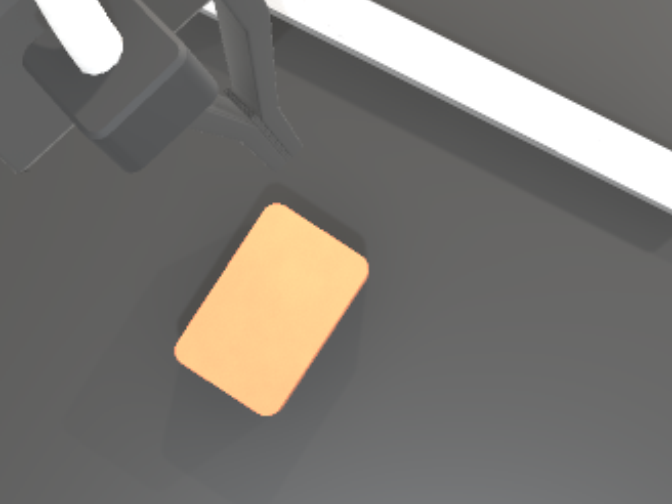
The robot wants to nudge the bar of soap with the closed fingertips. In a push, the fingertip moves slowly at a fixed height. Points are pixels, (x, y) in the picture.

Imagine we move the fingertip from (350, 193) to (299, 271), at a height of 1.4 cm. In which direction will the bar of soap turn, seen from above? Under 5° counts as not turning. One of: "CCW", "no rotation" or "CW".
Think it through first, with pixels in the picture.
In the picture, it goes mostly down.
The center of mass is at (273, 310).
The push's line passes through the center of mass.
Pushing down, through the center of mass, slides it with almost no turn.
Answer: no rotation
